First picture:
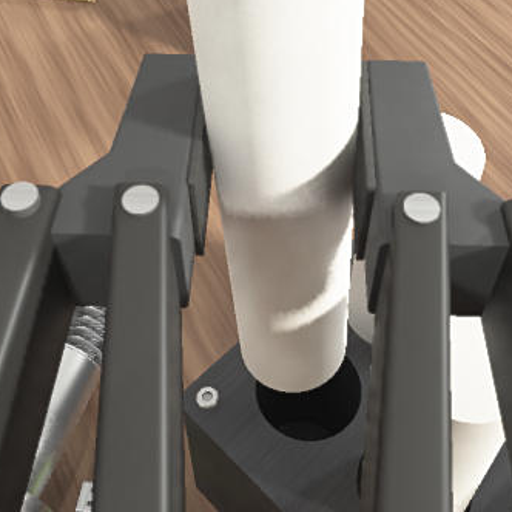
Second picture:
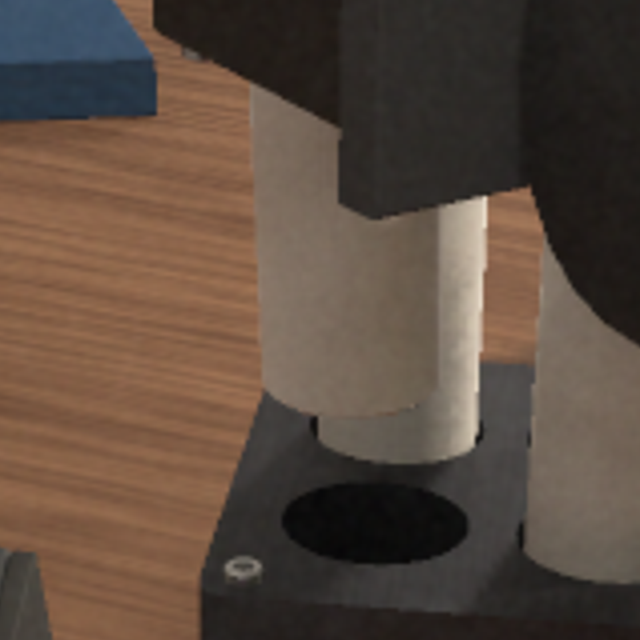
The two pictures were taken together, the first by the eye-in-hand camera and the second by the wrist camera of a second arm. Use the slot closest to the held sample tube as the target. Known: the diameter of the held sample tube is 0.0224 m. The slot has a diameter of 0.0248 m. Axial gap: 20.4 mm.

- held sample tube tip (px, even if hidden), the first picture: [293, 344]
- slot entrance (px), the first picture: [308, 388]
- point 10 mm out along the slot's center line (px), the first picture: [310, 368]
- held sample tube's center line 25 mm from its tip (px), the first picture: [290, 281]
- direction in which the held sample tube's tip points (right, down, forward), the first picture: [0.03, 0.67, 0.74]
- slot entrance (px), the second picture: [375, 522]
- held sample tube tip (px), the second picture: [351, 384]
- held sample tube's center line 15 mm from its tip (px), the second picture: [349, 273]
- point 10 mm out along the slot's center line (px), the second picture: [377, 452]
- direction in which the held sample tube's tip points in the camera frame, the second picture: [-0.03, 0.82, 0.58]
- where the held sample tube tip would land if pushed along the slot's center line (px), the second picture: [349, 528]
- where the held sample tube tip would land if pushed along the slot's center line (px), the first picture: [290, 386]
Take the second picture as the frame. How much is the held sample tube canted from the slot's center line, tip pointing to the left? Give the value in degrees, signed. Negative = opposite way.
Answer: -2
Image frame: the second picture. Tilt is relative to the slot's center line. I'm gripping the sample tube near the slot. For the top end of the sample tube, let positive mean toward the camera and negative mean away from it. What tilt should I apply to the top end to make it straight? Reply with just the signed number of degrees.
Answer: -2
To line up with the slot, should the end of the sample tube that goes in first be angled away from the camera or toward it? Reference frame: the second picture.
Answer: toward
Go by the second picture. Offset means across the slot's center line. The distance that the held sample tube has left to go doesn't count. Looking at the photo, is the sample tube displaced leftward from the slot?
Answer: Yes
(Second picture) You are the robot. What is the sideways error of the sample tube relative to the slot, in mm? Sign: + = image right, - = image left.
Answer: -3.5 mm
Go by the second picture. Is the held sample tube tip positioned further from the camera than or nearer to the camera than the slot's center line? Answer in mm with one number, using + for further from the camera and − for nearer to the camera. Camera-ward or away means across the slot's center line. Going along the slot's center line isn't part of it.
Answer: -2.3
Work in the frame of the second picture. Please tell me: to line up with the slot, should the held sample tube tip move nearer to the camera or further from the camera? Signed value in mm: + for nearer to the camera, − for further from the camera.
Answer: -2.3
